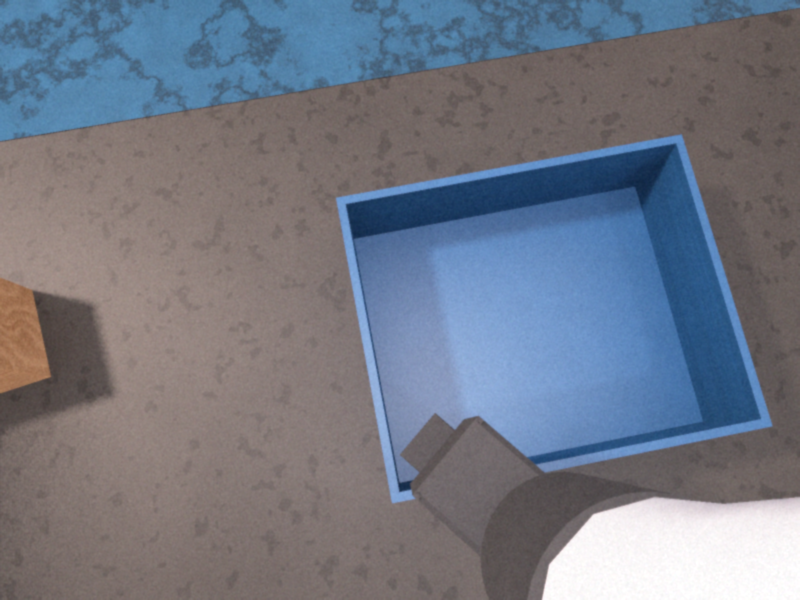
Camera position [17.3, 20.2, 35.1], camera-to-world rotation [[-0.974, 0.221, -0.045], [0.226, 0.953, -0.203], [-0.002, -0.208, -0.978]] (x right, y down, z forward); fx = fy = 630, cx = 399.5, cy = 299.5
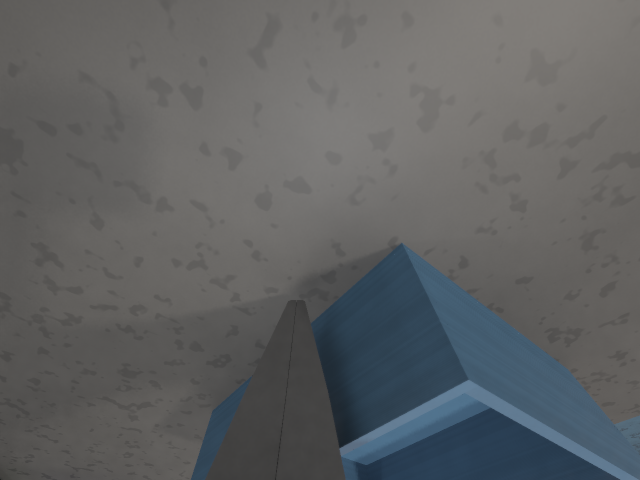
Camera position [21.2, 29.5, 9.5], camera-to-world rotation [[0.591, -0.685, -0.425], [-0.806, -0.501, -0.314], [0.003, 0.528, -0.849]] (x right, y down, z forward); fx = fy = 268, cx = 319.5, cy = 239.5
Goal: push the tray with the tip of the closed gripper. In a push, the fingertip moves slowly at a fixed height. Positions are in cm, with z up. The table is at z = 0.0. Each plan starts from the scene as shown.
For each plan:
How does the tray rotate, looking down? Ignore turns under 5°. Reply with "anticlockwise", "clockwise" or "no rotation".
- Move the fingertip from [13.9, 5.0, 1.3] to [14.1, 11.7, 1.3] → anticlockwise
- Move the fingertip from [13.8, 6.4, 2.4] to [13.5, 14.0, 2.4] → anticlockwise
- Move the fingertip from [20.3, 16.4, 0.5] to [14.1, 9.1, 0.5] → clockwise
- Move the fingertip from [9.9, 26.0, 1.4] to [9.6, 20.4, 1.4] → no rotation
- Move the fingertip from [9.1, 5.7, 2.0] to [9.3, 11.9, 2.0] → no rotation
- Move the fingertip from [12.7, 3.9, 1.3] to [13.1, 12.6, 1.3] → anticlockwise
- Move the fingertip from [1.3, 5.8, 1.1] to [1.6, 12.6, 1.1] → clockwise
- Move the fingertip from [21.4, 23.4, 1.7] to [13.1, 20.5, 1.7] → anticlockwise
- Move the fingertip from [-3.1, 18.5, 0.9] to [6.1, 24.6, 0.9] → clockwise
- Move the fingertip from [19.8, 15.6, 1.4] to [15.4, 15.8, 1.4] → no rotation
